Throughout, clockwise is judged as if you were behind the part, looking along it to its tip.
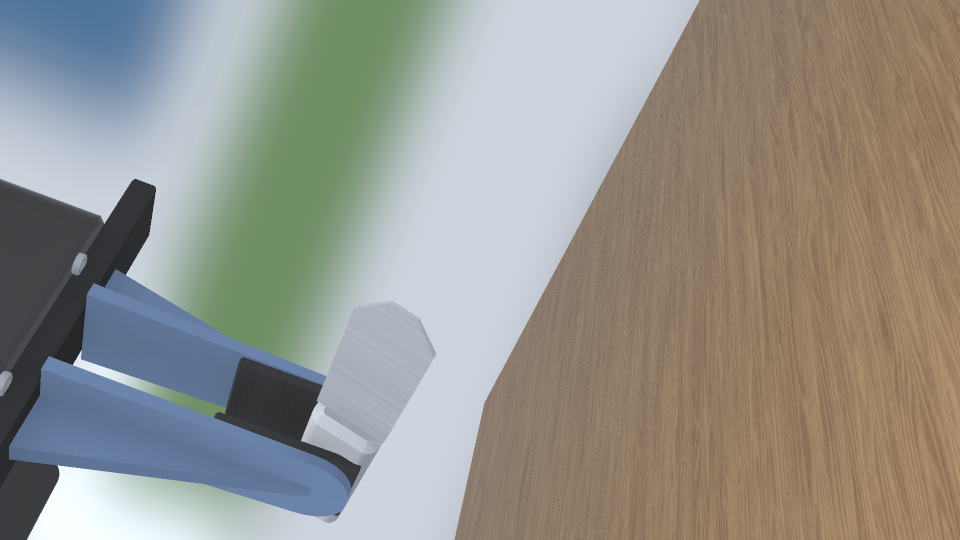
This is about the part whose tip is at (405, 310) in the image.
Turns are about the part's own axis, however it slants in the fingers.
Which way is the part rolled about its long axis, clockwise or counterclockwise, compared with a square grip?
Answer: Counterclockwise

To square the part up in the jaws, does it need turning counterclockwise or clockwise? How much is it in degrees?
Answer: Clockwise, 13°
